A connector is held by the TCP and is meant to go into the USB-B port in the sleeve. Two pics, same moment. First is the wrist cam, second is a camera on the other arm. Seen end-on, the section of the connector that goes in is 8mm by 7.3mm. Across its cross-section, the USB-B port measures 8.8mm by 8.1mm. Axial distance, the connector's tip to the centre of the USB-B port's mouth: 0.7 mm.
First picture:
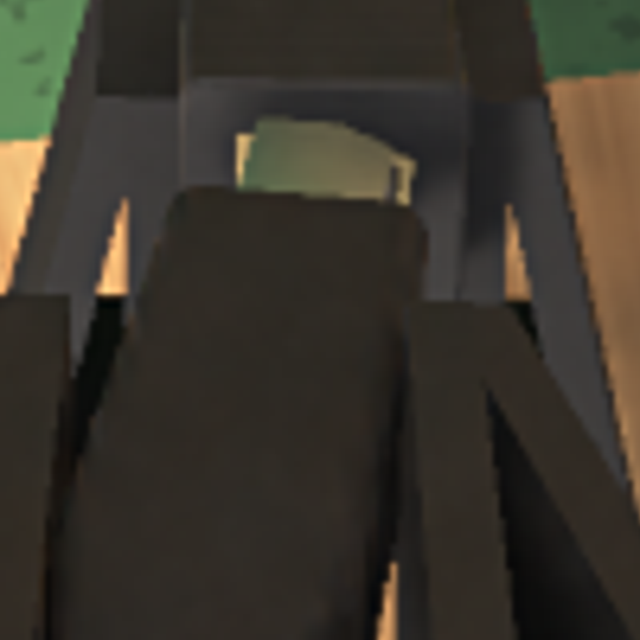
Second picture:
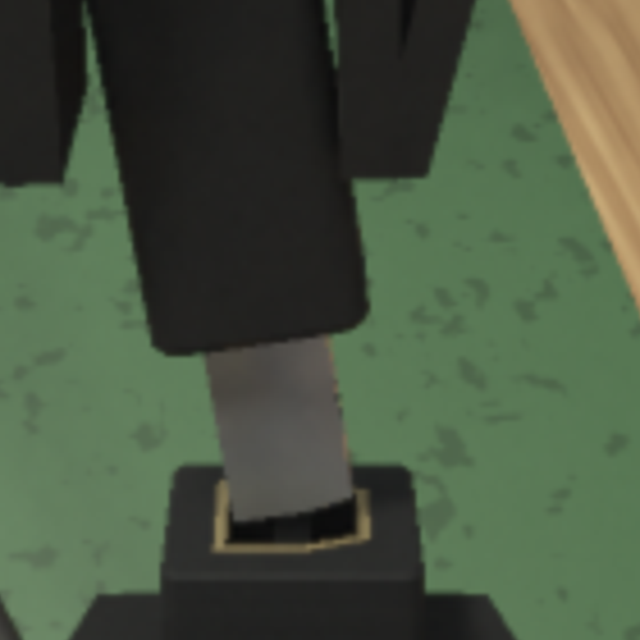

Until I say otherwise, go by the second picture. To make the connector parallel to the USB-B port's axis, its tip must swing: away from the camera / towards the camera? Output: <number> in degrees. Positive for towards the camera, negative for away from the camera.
0
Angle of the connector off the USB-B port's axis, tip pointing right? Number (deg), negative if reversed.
+9
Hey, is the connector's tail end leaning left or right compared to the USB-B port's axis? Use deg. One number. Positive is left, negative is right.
+9
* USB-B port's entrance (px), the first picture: (322, 217)
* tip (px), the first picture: (325, 187)
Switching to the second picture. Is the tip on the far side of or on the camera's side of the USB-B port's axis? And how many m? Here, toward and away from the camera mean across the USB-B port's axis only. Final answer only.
0.0022 m to the far side
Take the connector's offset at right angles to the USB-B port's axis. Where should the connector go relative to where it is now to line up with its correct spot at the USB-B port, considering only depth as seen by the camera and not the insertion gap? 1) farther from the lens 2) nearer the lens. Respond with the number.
2
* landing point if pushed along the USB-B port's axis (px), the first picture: (325, 181)
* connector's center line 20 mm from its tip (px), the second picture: (241, 185)
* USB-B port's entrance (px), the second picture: (292, 514)
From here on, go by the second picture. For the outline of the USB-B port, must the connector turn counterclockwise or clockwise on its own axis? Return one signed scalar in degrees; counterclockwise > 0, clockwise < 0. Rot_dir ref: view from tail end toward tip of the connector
0
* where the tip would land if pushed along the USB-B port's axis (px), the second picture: (293, 499)
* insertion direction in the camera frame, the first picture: [0.01, -0.38, 0.93]
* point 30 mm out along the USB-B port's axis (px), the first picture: (346, 533)
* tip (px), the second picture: (293, 489)
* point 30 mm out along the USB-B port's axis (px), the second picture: (292, 36)
